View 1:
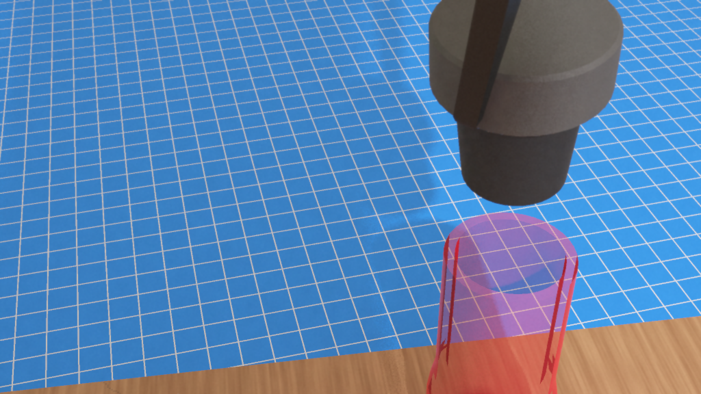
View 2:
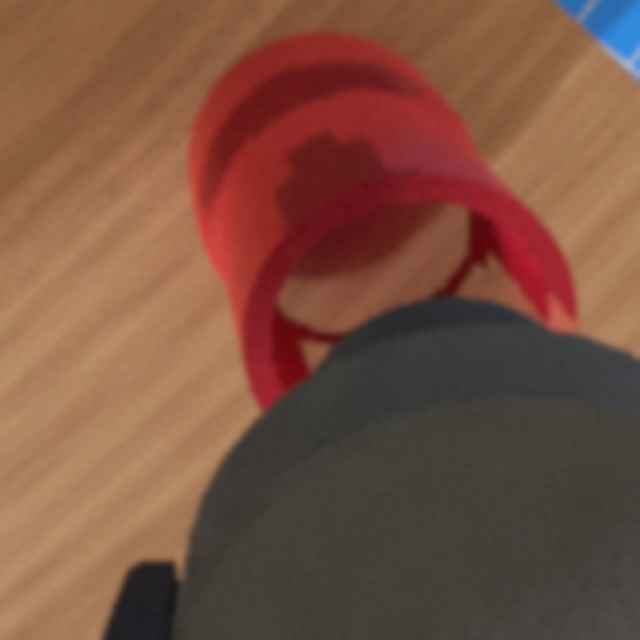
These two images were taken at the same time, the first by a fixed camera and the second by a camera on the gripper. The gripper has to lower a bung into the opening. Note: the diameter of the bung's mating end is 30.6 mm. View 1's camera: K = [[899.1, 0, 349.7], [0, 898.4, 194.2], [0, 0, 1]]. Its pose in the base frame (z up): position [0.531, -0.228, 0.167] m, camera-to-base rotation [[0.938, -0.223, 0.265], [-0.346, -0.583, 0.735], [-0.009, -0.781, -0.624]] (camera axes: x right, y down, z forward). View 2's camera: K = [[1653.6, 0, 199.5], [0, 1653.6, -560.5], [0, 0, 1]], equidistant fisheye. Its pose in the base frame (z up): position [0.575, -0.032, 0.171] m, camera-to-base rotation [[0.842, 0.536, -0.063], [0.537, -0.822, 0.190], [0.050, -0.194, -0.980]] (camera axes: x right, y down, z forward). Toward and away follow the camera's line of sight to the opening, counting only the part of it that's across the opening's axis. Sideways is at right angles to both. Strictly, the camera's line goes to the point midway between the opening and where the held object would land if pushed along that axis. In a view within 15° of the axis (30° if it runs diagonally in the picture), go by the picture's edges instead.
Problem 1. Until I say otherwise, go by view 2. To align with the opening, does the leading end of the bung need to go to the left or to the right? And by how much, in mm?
right, 2 mm

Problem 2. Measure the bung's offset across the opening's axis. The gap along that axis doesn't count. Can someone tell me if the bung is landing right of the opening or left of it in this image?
It's landing left of it.

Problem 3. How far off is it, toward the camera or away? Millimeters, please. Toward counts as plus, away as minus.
+2 mm

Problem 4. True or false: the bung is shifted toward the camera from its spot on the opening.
True

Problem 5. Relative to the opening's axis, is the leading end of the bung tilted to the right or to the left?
right

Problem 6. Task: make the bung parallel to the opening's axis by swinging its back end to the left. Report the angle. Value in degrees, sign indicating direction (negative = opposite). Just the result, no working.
-6

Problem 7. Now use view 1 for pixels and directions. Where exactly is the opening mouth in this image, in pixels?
(510, 254)

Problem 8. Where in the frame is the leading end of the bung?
(513, 169)

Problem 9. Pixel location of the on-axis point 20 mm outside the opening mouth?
(518, 199)

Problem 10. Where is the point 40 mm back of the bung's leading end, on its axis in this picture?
(523, 39)

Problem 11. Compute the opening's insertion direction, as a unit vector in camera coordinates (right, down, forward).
[0.01, 0.78, 0.62]

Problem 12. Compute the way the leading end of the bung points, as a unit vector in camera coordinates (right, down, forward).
[0.07, 0.72, 0.69]

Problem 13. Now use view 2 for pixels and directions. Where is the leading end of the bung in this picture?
(444, 428)

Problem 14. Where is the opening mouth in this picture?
(412, 332)

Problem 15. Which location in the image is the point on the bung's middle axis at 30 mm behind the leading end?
(473, 578)

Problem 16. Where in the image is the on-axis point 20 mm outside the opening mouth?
(447, 397)

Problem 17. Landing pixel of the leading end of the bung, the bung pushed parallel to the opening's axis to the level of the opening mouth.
(390, 323)

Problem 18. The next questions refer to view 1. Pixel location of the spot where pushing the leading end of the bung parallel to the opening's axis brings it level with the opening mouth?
(502, 257)

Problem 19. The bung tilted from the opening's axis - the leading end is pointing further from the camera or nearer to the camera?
further

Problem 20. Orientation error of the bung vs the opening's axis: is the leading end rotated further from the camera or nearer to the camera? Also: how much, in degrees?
further, 6 degrees

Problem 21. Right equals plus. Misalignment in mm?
-2 mm

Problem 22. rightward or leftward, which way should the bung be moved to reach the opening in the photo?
rightward
